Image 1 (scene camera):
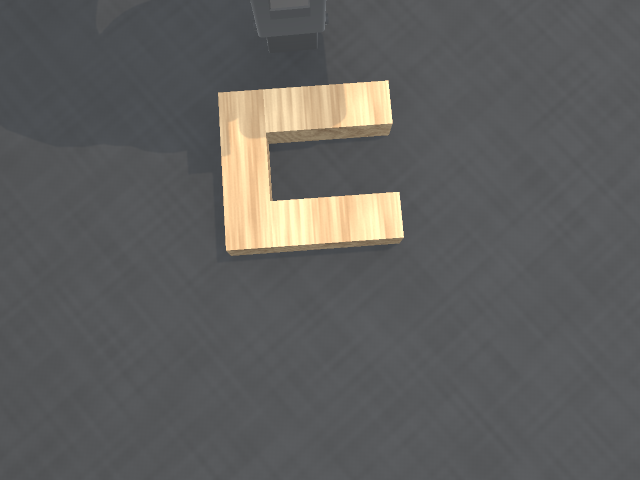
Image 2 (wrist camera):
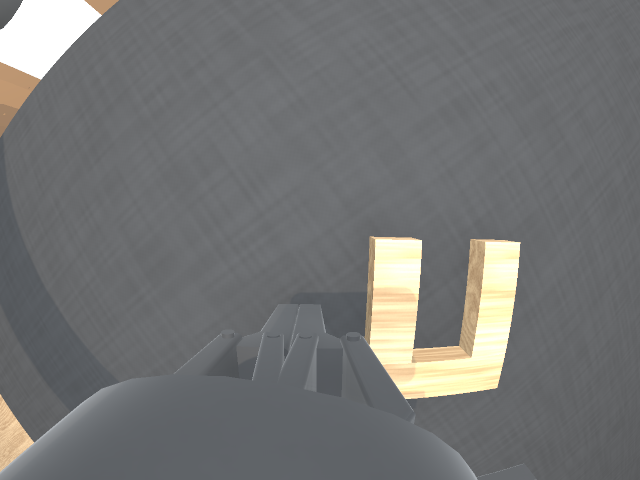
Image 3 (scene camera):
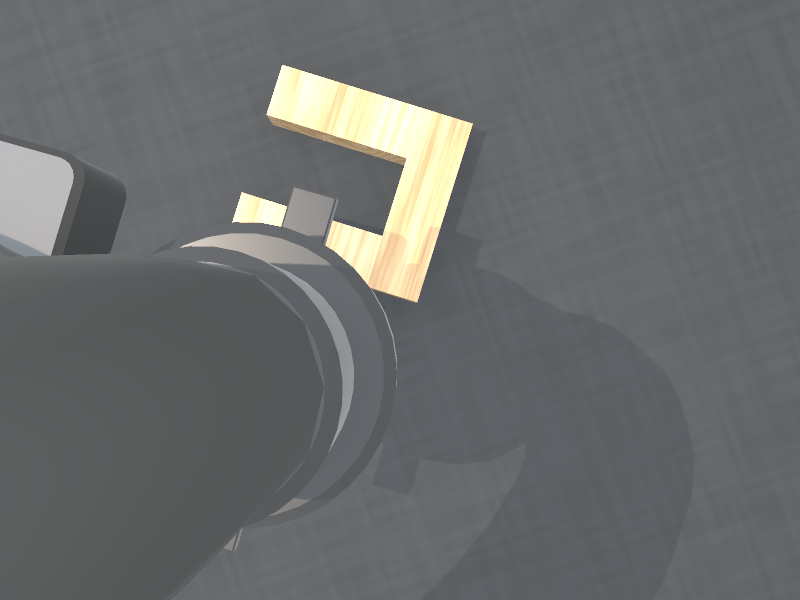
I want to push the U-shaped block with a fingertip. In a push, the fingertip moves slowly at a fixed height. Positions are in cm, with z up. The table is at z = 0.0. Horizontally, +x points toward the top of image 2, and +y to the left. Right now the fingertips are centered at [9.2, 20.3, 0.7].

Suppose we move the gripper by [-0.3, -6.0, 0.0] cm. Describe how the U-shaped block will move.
It slides along with almost no turn.

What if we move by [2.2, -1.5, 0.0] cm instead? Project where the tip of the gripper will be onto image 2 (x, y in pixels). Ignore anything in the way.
[331, 281]
